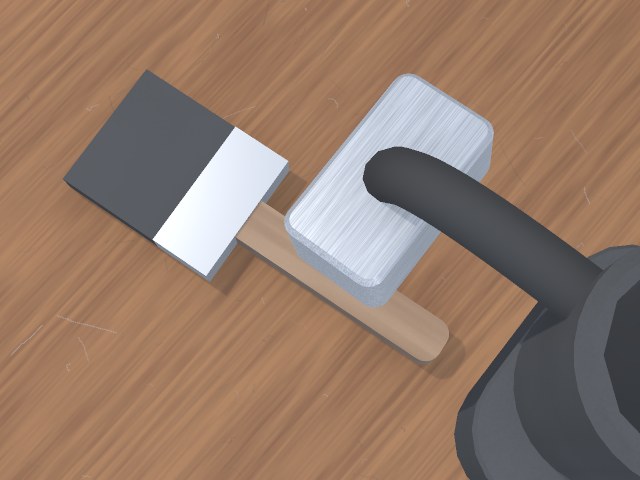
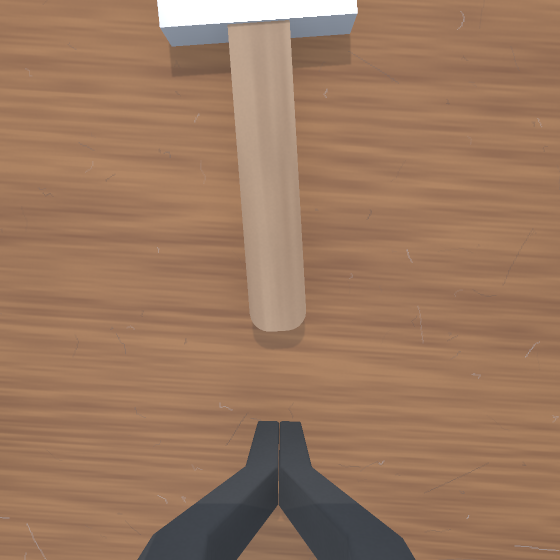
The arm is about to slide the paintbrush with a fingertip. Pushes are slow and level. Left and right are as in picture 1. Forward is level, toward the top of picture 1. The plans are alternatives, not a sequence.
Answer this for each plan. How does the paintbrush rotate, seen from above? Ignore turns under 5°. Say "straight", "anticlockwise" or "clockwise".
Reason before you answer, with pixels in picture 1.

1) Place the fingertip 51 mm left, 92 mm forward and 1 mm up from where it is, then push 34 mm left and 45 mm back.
Center of mass: (233, 211)
Path: (387, 183) to (302, 293)
Looking along the push, its line passes 42 mm left of the center of mass.
Pushing on the left turns it clockwise.
Answer: clockwise

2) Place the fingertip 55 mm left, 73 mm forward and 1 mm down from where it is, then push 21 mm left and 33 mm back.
Center of mass: (233, 211)
Path: (379, 229) to (327, 311)
Looking along the push, its line passes 54 mm left of the center of mass.
Pushing on the left turns it clockwise.
Answer: clockwise
